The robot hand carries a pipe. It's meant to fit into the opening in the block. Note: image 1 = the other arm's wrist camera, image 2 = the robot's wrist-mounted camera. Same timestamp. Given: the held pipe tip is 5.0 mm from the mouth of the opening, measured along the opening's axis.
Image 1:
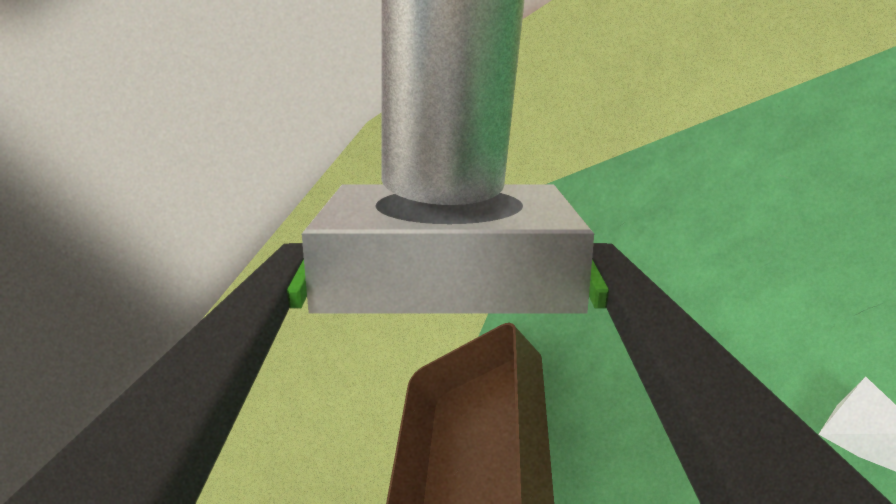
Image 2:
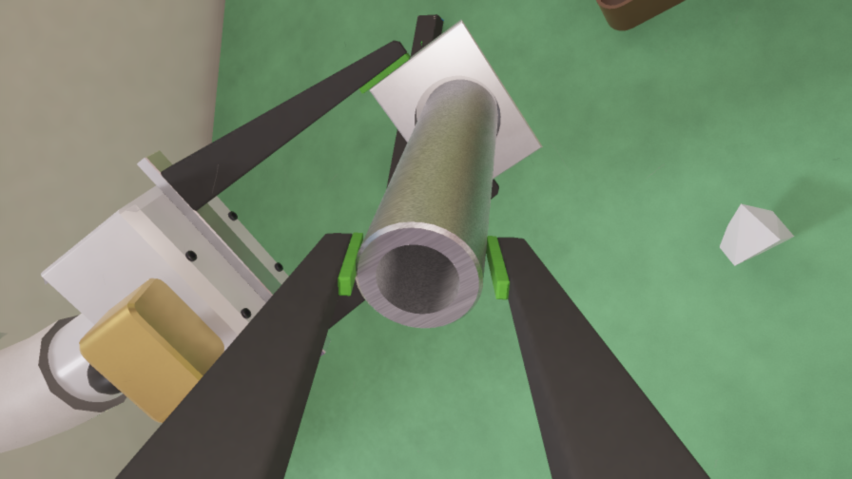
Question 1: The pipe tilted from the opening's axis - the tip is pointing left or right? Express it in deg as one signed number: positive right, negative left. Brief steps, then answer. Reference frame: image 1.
Tip at (443, 179)
30 mm back along its center line: (450, 36)
If it were straight, that would be at (442, 34)
The difference has a component of 8.1 px right
At about 5.0 px/mm, that's 8.1 / 5.0 = 1.6 mm
Its back end leans asin(1.6 / 30) = 3° that way, so its tip points left
So: -3
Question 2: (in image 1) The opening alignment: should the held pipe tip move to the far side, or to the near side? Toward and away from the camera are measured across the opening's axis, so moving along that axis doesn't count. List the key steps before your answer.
Tip at (443, 179), opening at (449, 203)
Gap along the axis ≈ 5.0 mm
Pushed straight in, it lands at (443, 201)
Its miss has a component of 2.4 px to the far side
Scale that way ≈ 1.1 px/mm
Offset = 2.4 / 1.1 = 2.2 mm
So: Near side
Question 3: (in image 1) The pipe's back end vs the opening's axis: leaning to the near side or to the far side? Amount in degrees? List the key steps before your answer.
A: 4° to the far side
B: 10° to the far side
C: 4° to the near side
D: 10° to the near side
If it were straight, the pipe would be seen about 78° from end-on
It's seen about 68° from end-on
Its back end leans 78 - 68 = 10° to the near side, so its tip points to the far side
So: D
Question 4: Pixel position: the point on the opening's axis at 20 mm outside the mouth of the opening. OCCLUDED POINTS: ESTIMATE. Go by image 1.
(449, 110)
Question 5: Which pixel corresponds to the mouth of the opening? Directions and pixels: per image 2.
(457, 120)
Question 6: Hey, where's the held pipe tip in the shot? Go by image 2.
(460, 116)
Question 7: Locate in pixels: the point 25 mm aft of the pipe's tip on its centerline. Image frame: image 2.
(453, 142)
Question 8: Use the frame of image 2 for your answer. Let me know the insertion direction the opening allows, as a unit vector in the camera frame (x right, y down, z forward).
[0.03, -0.40, 0.92]
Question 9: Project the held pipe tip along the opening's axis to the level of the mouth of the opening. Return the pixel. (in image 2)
(460, 114)
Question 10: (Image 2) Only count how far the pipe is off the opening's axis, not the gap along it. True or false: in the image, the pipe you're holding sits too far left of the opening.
False
